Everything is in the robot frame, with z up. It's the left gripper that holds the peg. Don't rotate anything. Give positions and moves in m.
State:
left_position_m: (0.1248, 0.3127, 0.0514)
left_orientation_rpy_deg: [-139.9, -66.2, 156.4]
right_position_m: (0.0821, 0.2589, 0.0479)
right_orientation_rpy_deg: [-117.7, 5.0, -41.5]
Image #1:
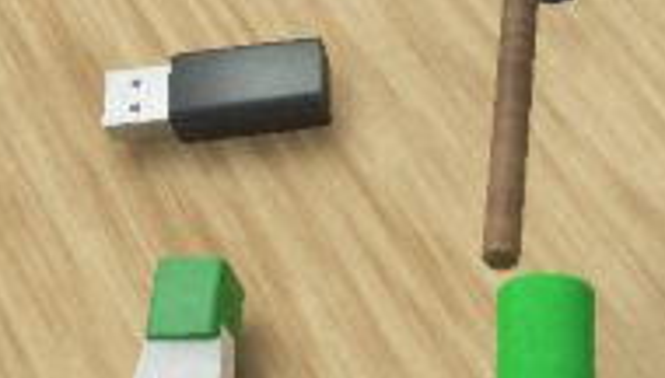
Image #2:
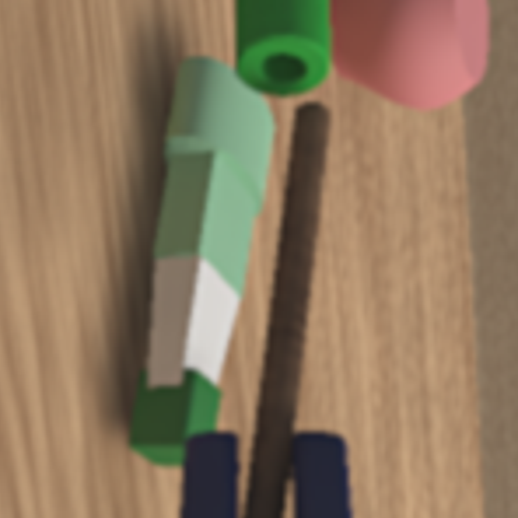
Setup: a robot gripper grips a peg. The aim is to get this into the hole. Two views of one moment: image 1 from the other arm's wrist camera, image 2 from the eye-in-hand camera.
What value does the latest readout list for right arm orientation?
[-117.7, 5.0, -41.5]
